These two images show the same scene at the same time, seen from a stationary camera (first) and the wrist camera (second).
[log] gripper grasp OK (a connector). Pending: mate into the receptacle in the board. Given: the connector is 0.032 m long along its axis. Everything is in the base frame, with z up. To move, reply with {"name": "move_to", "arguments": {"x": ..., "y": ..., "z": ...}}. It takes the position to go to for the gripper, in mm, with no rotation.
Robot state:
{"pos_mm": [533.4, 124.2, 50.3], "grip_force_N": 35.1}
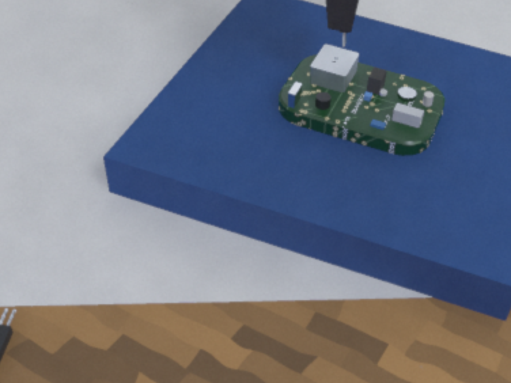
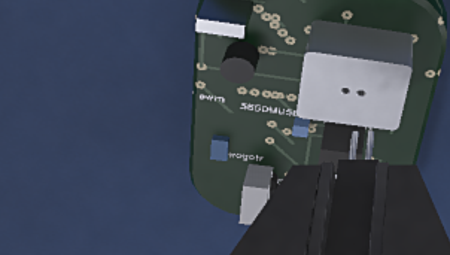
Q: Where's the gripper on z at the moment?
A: 50.3
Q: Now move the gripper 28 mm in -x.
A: {"name": "move_to", "arguments": {"x": 505.4, "y": 124.2, "z": 50.3}}
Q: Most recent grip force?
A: 35.1 N
